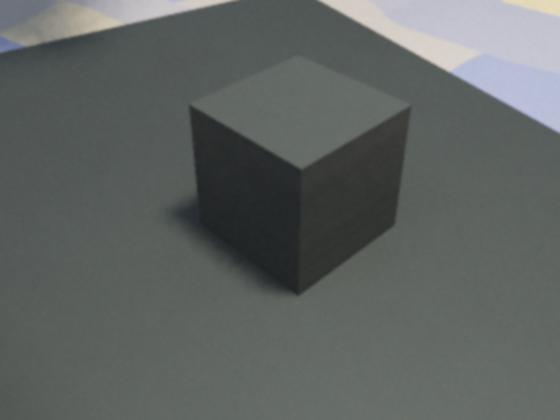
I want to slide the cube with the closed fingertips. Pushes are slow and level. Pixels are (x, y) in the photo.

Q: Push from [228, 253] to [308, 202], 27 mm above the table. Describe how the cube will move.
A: It slides, and turns counterclockwise by about 10° (seen from above).
